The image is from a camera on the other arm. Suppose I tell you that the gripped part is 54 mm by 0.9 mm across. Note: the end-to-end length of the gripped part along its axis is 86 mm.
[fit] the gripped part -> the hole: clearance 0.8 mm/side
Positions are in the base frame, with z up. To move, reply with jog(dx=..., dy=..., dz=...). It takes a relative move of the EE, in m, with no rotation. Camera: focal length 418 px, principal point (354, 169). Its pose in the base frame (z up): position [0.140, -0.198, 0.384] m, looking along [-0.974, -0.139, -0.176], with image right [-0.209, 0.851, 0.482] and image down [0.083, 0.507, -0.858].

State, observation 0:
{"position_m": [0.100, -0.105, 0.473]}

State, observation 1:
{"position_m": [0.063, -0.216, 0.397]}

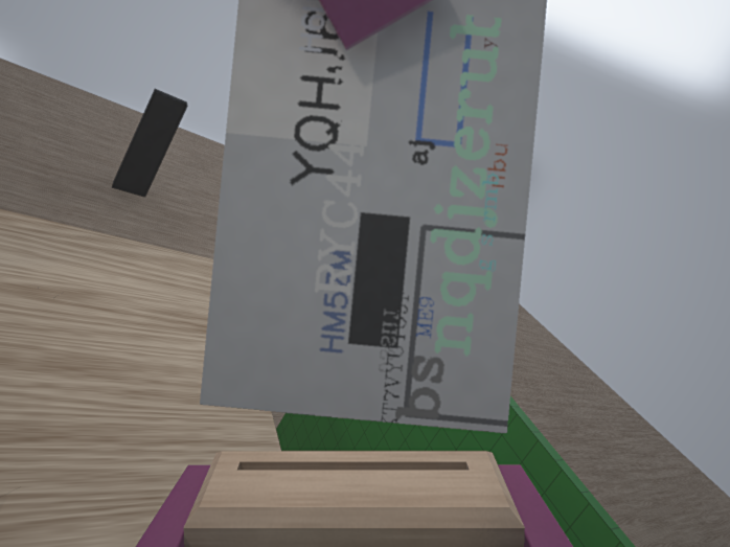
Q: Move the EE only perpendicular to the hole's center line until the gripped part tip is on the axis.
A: jog(dx=-0.025, dy=-0.005, dz=-0.003)

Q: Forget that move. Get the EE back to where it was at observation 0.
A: jog(dx=0.037, dy=0.111, dz=0.076)

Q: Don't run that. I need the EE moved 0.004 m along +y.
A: jog(dx=0.000, dy=0.004, dz=0.000)
